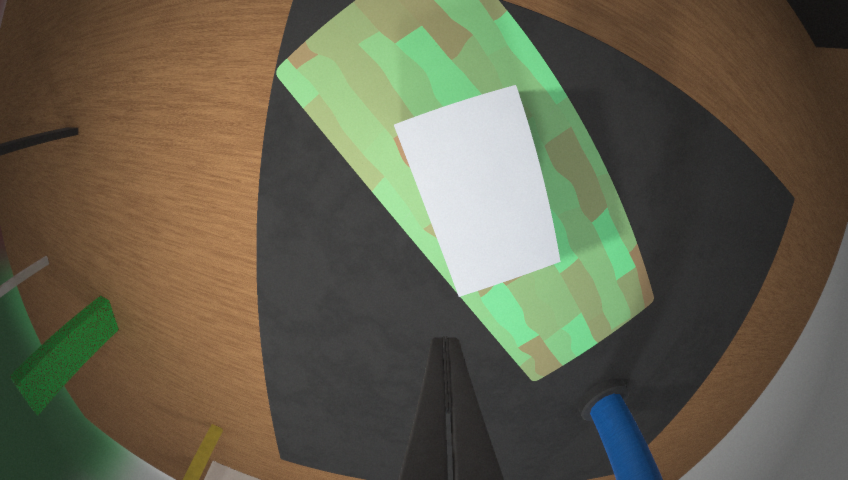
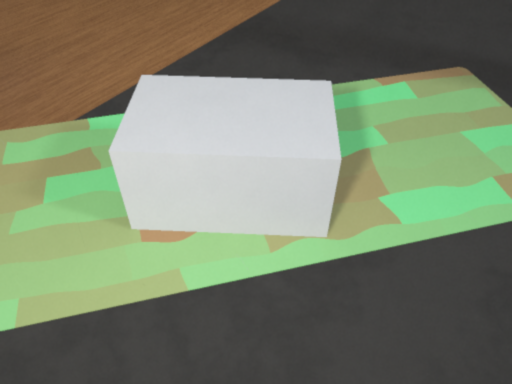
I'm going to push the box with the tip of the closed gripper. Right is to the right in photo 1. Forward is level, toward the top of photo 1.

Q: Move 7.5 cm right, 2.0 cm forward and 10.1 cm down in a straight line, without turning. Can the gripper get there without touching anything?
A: Yes.
